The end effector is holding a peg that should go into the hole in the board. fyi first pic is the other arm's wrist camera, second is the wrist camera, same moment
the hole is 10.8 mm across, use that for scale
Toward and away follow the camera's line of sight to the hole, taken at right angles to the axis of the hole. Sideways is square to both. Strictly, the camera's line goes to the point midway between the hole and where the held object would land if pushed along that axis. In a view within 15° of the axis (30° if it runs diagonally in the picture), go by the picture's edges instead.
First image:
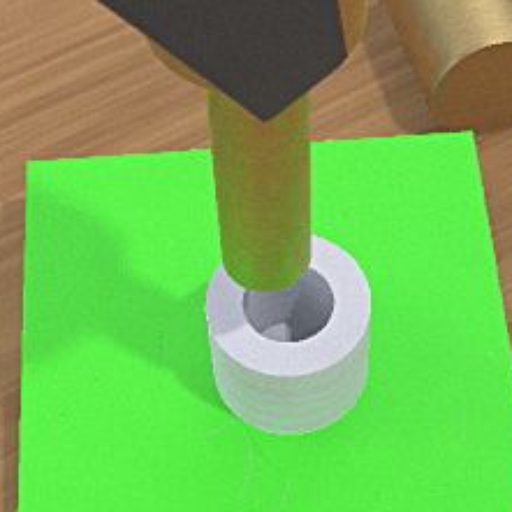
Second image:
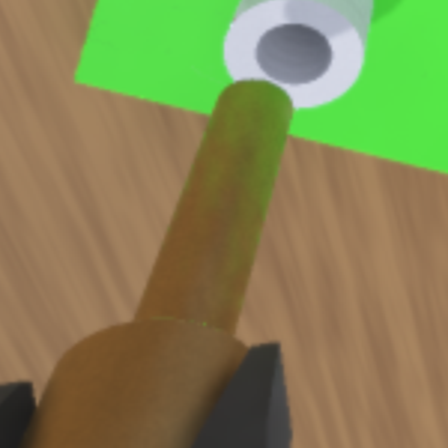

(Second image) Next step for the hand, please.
Move the peg 2.9 mm right and 2.4 mm to the far side. Then guide it straight in.
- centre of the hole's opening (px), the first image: (288, 302)
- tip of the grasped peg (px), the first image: (266, 253)
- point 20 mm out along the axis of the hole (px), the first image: (284, 206)
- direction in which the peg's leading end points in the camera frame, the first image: [-0.01, 0.54, 0.84]
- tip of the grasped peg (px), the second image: (254, 108)
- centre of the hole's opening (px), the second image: (294, 54)
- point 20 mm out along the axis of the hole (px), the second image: (266, 151)
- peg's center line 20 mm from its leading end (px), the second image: (215, 230)
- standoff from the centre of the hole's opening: 15.6 mm
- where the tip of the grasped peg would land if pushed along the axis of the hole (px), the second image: (278, 36)
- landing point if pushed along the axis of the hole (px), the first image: (270, 325)

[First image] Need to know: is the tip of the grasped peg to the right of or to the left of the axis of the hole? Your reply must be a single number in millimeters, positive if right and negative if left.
-2.2

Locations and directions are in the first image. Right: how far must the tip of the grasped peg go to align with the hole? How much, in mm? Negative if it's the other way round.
2.2
